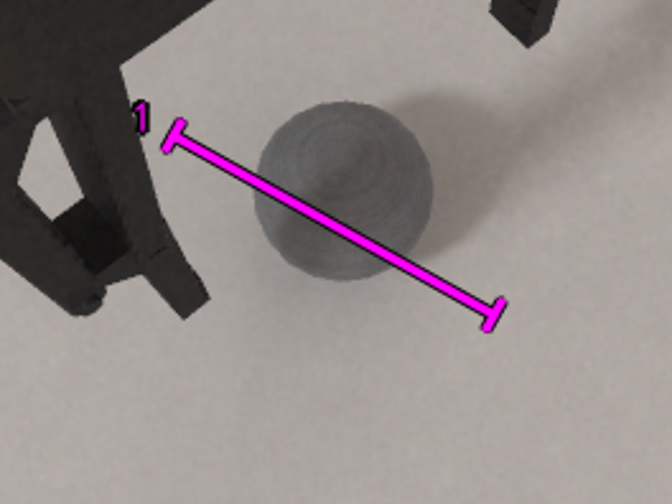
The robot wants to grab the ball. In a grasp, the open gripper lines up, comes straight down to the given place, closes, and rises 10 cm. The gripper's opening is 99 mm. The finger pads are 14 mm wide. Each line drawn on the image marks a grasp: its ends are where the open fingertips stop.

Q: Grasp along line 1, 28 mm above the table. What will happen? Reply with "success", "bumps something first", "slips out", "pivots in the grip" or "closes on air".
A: success
